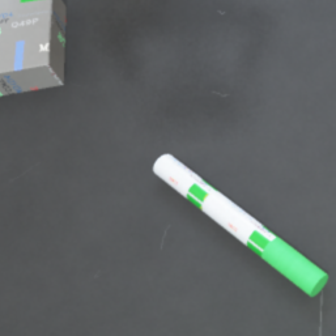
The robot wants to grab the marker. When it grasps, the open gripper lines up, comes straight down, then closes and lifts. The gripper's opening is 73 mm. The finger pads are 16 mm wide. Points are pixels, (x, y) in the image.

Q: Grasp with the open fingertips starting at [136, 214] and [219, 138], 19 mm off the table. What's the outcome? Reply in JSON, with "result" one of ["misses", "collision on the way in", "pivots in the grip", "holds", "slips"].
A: {"result": "misses"}
